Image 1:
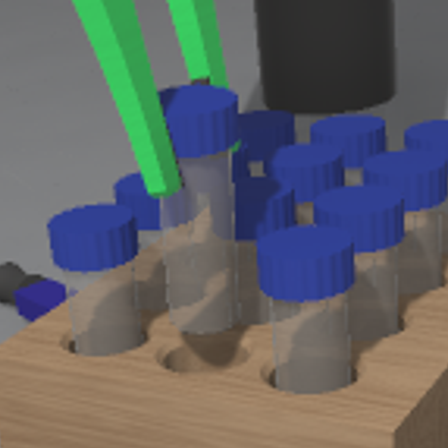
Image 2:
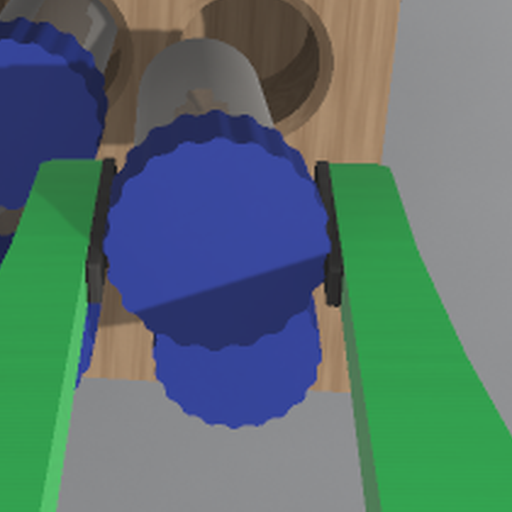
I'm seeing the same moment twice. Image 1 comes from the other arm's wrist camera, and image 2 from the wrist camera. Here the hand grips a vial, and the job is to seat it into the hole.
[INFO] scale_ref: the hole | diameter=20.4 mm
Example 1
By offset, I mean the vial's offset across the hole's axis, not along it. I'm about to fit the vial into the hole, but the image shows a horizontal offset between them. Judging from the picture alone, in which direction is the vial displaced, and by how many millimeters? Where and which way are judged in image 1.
Right, 1 mm.
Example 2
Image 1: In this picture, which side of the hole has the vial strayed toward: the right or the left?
It has strayed toward the right.
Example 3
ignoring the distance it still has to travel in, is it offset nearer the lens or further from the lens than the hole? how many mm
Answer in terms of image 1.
further from the lens, 7 mm
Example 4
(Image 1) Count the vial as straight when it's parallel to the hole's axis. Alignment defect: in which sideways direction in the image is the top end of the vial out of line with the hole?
Right
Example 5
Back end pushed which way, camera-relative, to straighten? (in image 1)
Away from the camera.
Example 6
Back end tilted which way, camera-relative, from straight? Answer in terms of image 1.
Toward the camera.
